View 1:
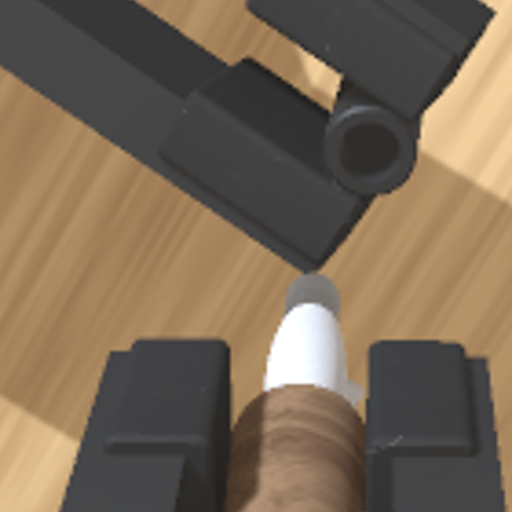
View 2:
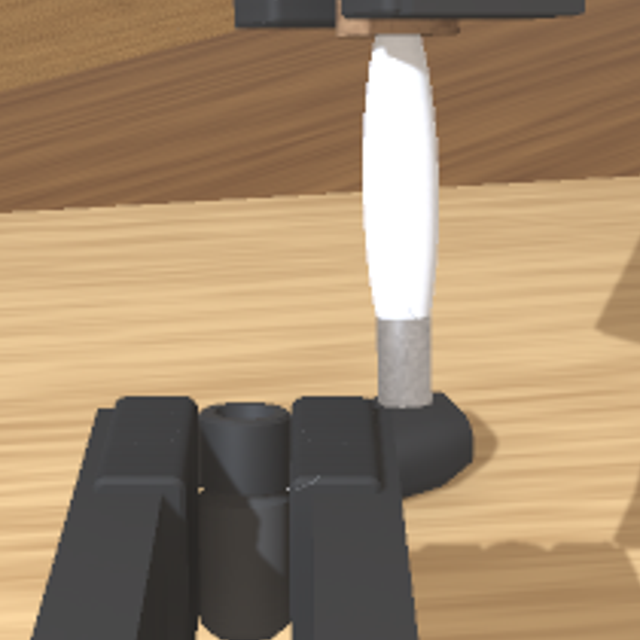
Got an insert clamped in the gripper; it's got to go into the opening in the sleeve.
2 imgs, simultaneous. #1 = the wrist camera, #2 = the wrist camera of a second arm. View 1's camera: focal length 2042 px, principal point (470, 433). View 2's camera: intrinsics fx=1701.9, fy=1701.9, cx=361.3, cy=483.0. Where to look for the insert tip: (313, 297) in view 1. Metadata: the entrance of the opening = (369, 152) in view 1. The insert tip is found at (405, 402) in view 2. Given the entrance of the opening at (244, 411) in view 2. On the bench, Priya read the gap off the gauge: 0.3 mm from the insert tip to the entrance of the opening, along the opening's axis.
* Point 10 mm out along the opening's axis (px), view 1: (363, 183)
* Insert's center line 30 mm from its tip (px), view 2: (399, 108)
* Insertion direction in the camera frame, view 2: [-0.02, 0.96, 0.27]
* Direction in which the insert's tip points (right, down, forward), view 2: [0.03, 0.97, 0.23]
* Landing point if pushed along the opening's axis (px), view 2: (405, 405)
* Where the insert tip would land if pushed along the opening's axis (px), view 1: (313, 296)

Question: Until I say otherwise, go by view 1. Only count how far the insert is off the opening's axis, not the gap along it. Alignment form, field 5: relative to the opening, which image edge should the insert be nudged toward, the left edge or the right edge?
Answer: Right edge

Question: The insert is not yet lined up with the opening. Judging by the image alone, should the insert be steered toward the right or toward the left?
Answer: Toward the right

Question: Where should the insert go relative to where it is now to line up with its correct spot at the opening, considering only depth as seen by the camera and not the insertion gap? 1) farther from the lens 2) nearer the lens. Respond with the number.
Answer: 2

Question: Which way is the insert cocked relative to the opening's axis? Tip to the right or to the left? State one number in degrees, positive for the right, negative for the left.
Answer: -3

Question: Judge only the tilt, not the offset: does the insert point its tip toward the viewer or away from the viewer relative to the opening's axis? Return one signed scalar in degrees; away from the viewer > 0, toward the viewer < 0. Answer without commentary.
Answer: +1

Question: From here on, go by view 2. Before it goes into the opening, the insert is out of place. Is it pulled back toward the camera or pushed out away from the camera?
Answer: Pushed out
